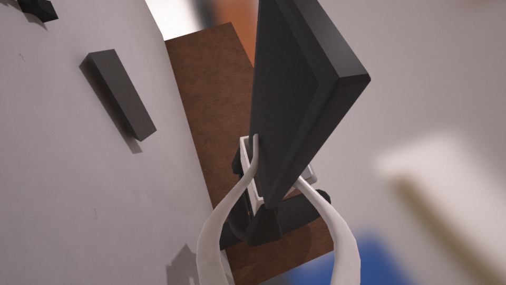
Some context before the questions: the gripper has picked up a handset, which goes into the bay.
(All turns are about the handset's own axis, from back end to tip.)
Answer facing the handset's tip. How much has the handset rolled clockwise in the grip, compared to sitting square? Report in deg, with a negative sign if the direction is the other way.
13

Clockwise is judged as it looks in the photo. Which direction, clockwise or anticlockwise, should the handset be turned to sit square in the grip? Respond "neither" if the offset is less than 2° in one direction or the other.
Clockwise

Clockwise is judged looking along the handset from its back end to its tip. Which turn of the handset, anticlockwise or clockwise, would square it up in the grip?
Clockwise

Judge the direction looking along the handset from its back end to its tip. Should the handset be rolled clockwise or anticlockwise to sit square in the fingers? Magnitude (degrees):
Clockwise, 13°
